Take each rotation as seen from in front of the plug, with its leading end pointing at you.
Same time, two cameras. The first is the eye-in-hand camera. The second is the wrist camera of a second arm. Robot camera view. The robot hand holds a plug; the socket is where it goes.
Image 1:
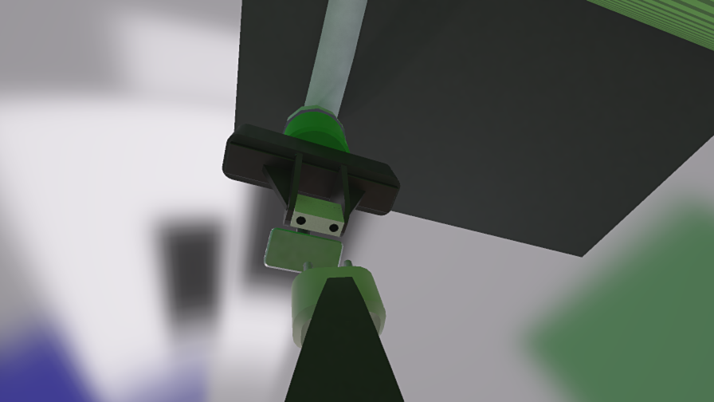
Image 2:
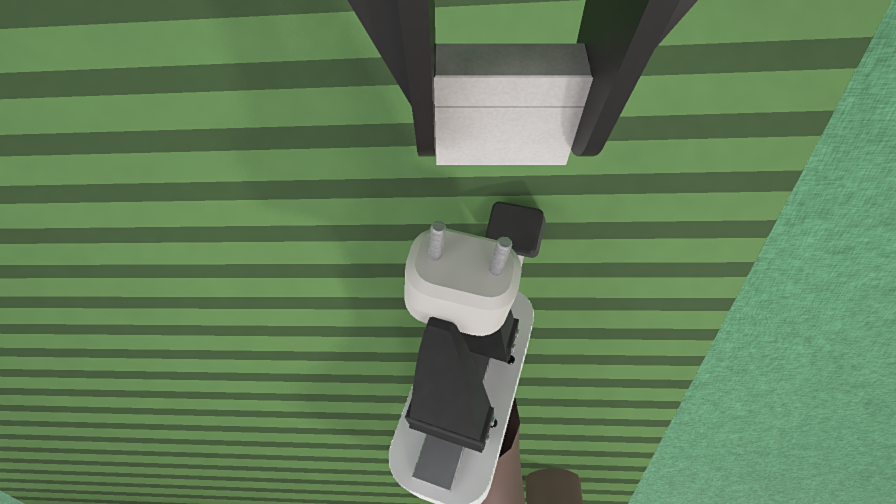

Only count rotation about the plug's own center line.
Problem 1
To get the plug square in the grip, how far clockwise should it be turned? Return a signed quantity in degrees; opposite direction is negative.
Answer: 5.5
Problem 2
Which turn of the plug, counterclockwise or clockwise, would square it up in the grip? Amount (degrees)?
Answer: Clockwise, 5.5 degrees
